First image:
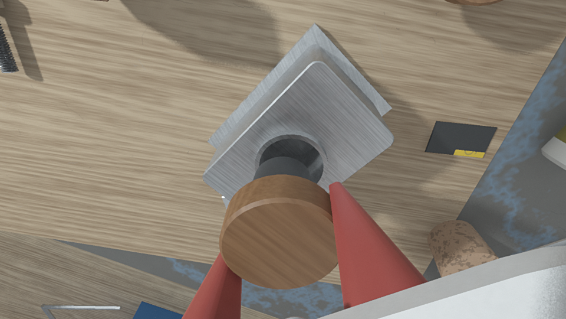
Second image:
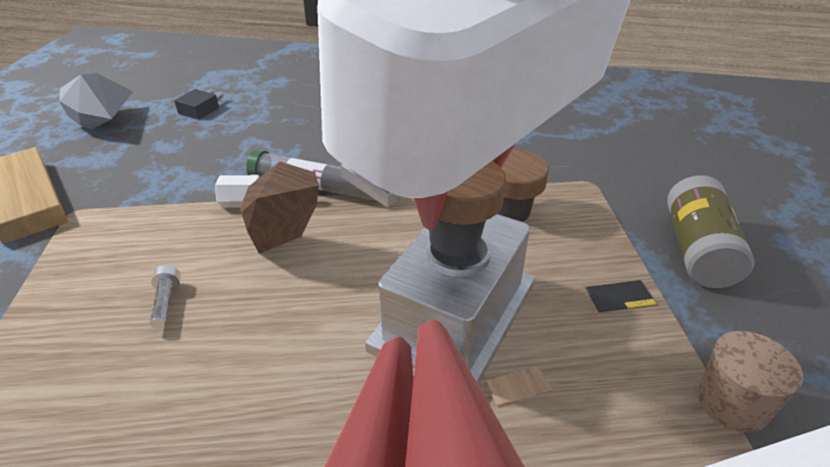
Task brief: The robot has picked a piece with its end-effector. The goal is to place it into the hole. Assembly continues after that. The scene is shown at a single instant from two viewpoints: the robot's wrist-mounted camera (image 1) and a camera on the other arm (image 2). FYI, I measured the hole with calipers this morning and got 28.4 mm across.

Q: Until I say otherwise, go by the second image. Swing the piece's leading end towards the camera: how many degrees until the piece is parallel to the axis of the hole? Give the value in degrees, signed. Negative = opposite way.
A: -1

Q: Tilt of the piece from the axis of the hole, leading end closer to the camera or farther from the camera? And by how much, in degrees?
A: closer, 1 degree

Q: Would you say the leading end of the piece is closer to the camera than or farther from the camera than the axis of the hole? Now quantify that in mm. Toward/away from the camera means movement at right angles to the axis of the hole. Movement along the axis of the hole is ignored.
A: closer, 3.3 mm

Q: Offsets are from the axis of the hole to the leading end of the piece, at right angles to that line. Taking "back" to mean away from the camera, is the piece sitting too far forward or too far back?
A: too far forward
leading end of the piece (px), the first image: (282, 181)
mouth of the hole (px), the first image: (291, 167)
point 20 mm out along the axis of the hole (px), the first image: (289, 194)
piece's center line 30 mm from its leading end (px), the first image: (281, 232)
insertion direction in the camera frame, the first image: [0.06, -0.50, 0.87]
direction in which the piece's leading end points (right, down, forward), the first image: [0.01, -0.49, 0.87]
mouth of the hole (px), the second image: (458, 247)
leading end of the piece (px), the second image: (454, 239)
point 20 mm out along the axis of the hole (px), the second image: (460, 216)
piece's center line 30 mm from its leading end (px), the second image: (460, 188)
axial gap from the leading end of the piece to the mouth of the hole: 7.8 mm
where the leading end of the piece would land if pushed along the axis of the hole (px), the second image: (453, 251)
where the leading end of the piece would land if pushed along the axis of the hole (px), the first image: (283, 171)
